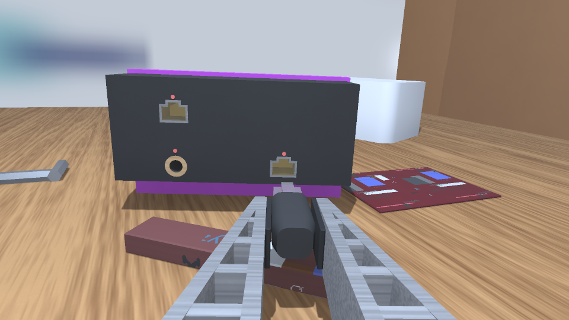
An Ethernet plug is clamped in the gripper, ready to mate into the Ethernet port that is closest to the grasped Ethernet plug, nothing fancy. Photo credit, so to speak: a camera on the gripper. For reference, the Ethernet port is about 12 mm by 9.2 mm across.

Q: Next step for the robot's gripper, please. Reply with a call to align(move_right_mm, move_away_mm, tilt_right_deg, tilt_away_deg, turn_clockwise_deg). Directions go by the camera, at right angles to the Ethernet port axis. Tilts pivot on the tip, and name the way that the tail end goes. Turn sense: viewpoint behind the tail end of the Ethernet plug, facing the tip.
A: align(0.0, -0.1, -1, -1, 0)
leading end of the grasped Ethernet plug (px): [286, 193]
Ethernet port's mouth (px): [283, 169]
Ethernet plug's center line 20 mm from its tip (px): [289, 213]
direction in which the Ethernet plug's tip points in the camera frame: [-0.06, -0.28, 0.96]
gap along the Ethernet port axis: 37 mm
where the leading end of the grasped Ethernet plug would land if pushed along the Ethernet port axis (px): [283, 169]
